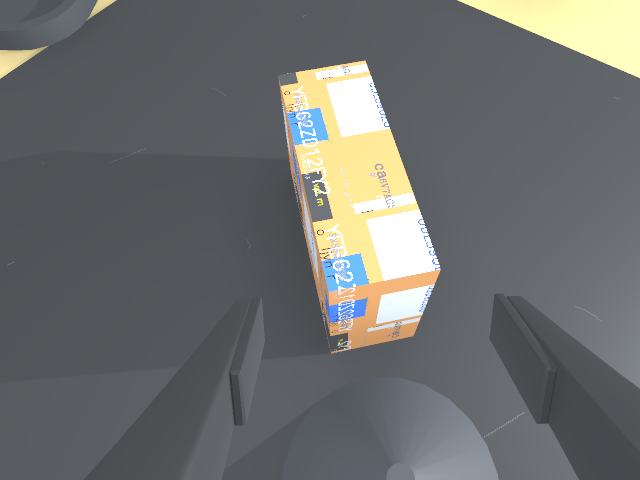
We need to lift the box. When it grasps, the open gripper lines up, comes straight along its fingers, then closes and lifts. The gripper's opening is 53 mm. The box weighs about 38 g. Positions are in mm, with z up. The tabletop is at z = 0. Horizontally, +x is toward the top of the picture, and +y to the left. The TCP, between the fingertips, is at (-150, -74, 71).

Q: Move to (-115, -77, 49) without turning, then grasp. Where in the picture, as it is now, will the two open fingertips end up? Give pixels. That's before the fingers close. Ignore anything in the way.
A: (288, 234) and (461, 231)

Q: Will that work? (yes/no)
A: yes

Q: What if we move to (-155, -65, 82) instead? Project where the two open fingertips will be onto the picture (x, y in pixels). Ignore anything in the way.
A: (212, 319) and (463, 316)

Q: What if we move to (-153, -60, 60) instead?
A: (214, 345) and (425, 343)

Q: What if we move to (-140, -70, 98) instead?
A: (226, 223) and (495, 218)

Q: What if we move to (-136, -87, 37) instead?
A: (323, 313) and (497, 311)

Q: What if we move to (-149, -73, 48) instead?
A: (270, 344) and (463, 342)

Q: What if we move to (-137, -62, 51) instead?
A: (232, 299) and (419, 297)

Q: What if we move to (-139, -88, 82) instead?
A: (322, 252) and (559, 249)
